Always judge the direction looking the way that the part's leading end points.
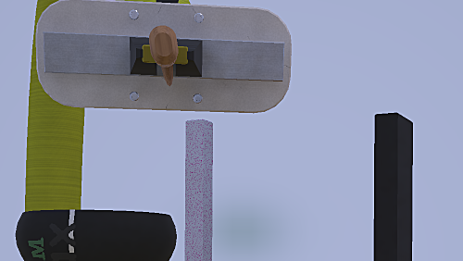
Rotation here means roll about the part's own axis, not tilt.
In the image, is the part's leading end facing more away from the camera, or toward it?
toward
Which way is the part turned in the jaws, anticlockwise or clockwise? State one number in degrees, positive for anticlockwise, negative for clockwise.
-8.5
